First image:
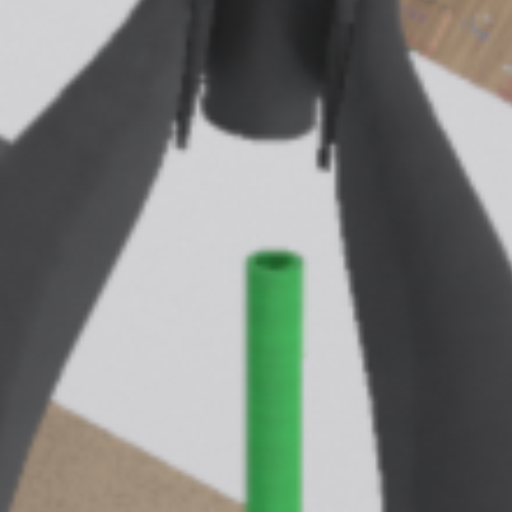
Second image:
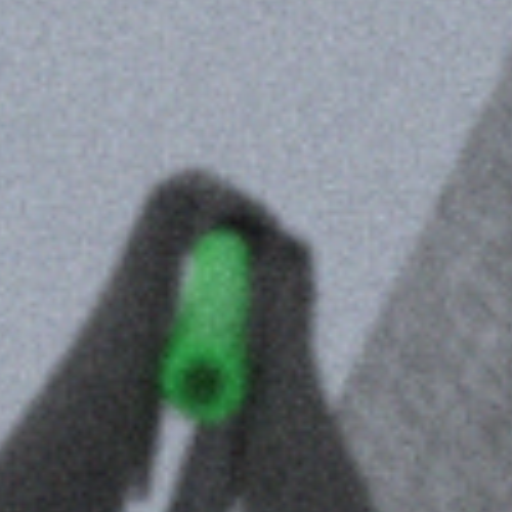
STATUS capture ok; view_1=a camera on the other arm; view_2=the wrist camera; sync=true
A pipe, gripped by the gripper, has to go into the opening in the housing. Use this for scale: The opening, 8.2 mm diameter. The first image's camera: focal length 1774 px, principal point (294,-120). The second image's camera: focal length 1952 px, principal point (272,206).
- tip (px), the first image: (274,261)
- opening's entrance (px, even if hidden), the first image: (257,118)
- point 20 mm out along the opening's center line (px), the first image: (232,291)
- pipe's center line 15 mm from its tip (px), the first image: (274,392)
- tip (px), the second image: (221,257)
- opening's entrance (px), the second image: (239,242)
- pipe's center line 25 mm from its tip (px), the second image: (217,280)
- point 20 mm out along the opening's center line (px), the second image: (261,260)
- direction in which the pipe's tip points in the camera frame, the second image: [-0.01, -0.08, 1.00]
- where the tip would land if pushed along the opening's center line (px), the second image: (206,245)
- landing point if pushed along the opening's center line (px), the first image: (293,132)
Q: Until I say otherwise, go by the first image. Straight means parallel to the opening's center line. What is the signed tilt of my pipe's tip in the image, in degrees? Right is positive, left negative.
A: -8°
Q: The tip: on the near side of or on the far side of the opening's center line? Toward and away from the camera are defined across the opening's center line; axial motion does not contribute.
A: near side
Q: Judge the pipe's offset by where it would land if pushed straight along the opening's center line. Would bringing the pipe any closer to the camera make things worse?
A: Yes
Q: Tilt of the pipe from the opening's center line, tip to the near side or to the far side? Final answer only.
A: far side
